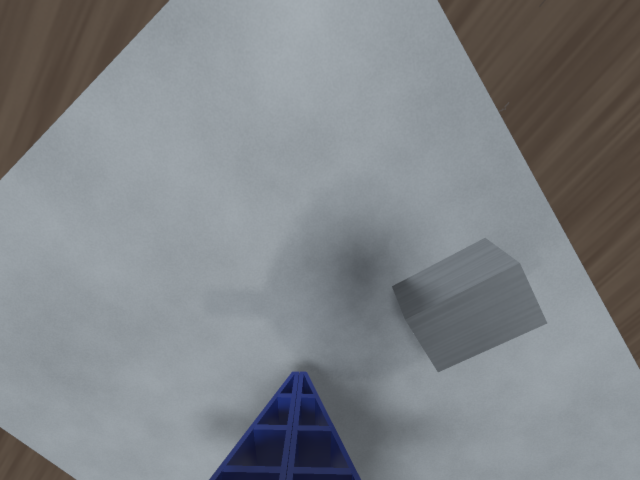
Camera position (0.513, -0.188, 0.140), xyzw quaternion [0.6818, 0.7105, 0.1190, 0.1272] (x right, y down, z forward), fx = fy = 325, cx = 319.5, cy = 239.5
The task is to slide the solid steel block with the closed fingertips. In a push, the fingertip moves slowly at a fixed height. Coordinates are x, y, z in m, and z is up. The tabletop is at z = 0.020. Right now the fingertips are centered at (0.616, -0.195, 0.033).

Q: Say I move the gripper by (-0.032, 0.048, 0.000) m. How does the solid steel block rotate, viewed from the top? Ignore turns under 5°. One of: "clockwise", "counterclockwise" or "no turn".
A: no turn

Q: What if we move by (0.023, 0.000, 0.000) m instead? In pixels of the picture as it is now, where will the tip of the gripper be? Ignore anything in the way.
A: (298, 422)

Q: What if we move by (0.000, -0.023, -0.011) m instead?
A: (251, 361)

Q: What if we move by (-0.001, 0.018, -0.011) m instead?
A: (340, 364)

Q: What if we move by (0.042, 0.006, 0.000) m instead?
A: (310, 454)

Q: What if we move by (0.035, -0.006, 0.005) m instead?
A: (284, 452)

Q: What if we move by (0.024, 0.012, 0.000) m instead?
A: (325, 425)
